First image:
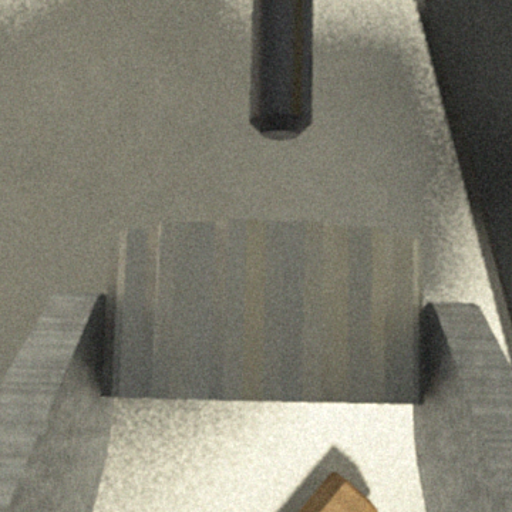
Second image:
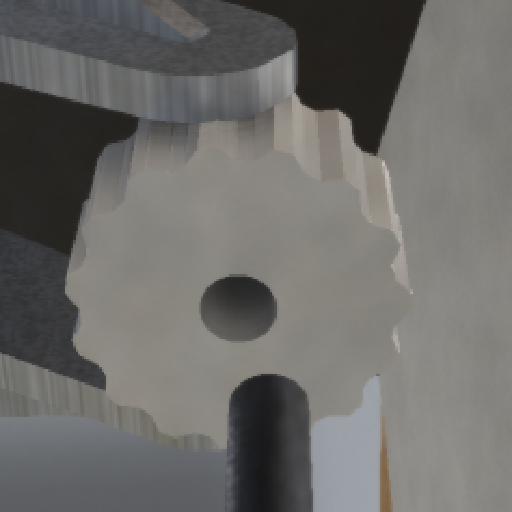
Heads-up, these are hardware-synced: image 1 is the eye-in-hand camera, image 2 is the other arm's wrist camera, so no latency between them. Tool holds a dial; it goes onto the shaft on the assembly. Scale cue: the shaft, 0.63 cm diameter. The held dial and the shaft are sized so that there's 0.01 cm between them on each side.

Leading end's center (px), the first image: x=265, y=247
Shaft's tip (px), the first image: x=280, y=135
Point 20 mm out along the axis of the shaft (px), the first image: x=276, y=336
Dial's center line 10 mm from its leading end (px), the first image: x=263, y=353
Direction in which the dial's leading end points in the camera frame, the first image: [0.02, -0.99, 0.16]
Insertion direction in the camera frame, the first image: [0.02, -0.99, 0.16]
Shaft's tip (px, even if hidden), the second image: x=269, y=398
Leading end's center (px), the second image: x=238, y=309
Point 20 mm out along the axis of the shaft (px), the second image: x=269, y=274
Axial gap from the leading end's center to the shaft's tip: 11.8 mm
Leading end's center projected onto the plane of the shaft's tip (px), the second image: x=235, y=385
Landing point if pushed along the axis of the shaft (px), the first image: x=268, y=127
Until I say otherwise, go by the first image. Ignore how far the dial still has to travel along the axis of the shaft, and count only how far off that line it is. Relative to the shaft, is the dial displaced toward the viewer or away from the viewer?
Toward the viewer
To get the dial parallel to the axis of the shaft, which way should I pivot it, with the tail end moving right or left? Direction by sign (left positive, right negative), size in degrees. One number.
0.0
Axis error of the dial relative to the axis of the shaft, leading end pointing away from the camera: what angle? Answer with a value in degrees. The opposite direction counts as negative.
0.0
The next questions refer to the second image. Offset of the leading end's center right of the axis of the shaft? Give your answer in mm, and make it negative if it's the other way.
-2.6
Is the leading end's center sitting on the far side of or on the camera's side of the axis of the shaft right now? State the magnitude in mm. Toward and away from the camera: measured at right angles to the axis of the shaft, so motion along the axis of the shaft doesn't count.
Camera's side, 1.1 mm
